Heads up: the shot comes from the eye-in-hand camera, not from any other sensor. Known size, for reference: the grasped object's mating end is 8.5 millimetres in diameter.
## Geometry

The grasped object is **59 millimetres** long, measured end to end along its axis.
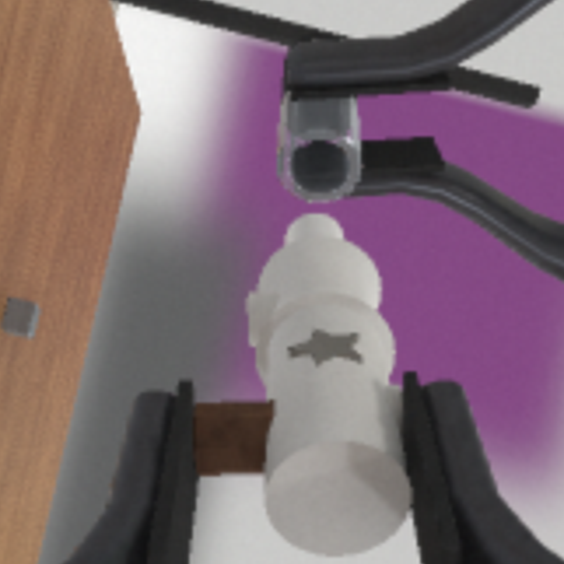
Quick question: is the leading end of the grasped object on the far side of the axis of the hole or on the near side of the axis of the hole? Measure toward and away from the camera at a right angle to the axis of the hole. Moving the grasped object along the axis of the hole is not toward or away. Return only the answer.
far side

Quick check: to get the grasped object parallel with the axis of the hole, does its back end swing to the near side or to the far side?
far side

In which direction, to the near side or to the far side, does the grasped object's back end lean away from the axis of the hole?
near side

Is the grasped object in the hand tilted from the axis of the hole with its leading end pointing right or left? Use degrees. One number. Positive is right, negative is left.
-2.2

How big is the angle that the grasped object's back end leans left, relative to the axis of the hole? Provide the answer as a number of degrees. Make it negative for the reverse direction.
-2.2

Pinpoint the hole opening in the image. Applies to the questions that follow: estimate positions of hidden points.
(319,167)

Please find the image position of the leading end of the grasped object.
(314,239)

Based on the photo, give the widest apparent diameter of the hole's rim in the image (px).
60 px

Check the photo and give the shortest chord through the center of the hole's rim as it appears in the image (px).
53 px

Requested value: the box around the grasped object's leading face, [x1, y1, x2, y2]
[287, 213, 341, 264]

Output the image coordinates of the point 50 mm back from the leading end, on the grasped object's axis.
(332,438)

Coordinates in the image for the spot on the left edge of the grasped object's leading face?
(287,239)

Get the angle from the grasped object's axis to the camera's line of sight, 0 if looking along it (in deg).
23.3 degrees

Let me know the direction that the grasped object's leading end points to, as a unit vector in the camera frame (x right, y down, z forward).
[-0.01, -0.48, 0.88]

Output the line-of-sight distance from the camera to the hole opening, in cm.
13.8 cm

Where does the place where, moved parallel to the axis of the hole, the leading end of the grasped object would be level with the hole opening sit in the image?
(314,207)
